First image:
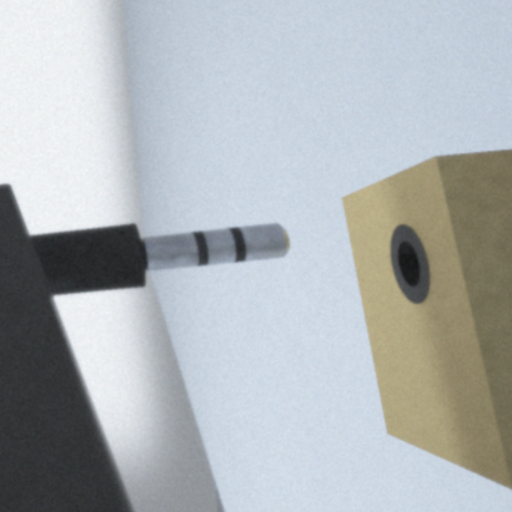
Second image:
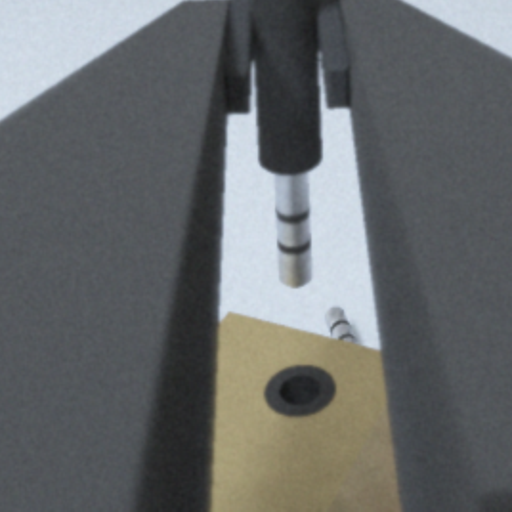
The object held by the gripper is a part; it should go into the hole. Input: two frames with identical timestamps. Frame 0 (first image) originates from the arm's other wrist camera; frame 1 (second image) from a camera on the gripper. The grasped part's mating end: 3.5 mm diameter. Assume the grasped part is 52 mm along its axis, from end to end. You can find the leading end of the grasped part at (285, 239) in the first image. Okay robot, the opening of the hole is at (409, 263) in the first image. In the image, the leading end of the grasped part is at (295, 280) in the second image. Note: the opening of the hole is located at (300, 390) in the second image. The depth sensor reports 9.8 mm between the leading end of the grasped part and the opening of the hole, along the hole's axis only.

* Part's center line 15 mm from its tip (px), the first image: (129, 255)
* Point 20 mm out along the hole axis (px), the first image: (182, 277)
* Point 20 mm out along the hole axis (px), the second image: (285, 205)
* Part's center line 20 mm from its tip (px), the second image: (288, 102)
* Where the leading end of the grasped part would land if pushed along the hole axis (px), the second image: (302, 367)
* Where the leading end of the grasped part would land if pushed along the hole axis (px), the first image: (396, 231)
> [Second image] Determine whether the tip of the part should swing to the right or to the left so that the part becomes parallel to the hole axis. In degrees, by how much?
1.9° right
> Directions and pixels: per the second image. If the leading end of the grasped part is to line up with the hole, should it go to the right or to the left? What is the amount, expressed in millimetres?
0.5 mm left
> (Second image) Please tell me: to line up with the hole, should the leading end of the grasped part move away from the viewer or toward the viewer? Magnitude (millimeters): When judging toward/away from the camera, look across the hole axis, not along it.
3.3 mm toward
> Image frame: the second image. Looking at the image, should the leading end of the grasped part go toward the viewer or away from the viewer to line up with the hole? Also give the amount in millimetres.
3.3 mm toward
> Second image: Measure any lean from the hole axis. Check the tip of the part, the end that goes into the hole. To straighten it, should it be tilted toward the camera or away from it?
Toward the camera
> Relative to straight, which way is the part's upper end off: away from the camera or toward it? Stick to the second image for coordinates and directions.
Its upper end is off toward the camera.
